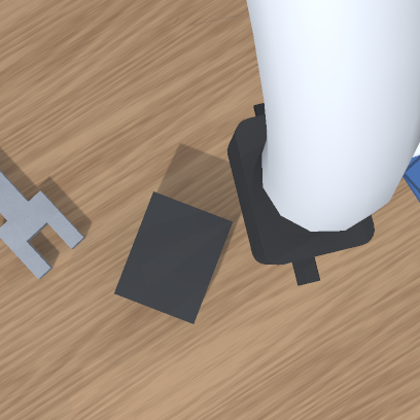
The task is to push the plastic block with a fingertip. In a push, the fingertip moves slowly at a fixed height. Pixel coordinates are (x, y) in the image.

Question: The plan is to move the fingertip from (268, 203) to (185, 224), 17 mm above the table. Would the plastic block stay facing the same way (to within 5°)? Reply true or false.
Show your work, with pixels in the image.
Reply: In the image, it goes mostly left.
The center of mass is at (173, 257).
The push's line passes above the center of mass.
Pushing left, above the center of mass, turns it counterclockwise.
Answer: false
